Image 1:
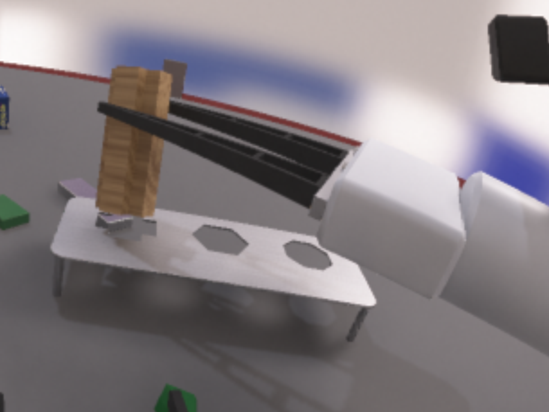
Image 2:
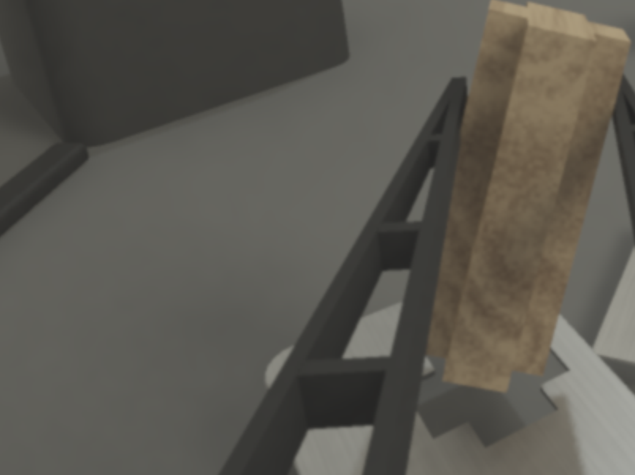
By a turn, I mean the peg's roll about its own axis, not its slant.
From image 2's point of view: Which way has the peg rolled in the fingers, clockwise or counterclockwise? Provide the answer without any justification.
counterclockwise
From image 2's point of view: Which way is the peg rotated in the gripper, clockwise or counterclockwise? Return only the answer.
counterclockwise
